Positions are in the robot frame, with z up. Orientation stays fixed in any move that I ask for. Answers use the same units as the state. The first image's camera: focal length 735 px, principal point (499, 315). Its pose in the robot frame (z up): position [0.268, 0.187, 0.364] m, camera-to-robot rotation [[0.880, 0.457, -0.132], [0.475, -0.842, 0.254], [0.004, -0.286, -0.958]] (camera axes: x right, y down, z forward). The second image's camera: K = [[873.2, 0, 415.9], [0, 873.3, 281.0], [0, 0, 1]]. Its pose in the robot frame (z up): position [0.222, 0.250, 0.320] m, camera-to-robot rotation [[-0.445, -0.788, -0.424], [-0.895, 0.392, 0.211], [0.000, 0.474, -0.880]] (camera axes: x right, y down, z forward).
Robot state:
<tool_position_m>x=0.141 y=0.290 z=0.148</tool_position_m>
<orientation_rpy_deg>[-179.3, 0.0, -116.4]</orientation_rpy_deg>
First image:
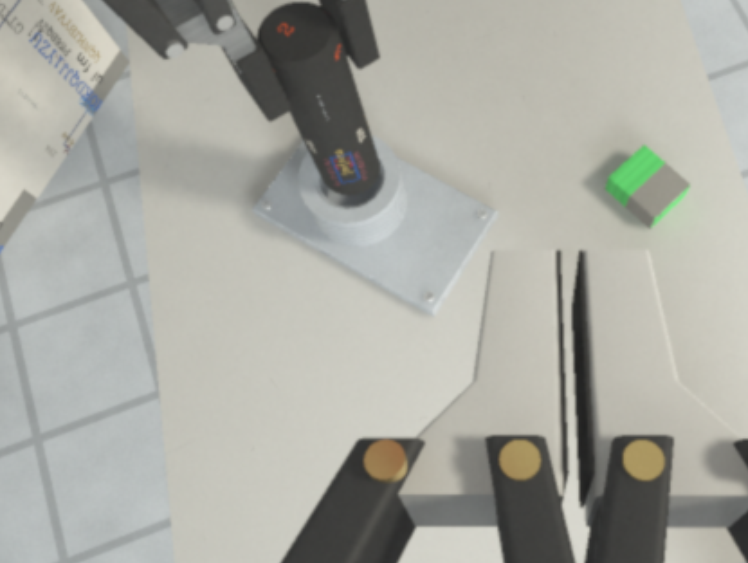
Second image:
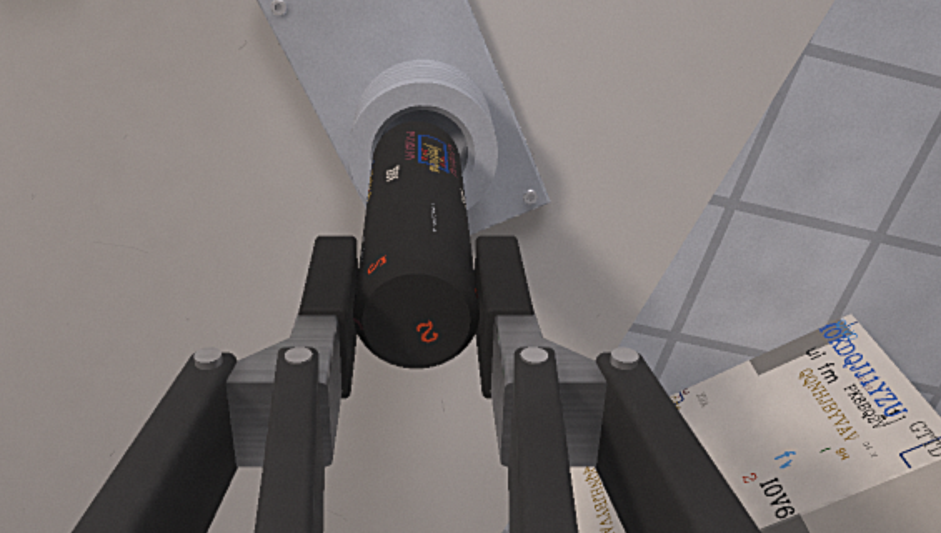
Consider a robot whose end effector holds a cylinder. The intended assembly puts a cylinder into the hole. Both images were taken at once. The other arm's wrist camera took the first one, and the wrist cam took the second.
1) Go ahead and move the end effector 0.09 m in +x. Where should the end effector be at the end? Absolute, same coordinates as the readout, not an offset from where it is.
x=0.231 y=0.290 z=0.148

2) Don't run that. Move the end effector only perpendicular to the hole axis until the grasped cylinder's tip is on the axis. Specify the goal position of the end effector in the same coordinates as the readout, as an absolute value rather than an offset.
x=0.141 y=0.288 z=0.148
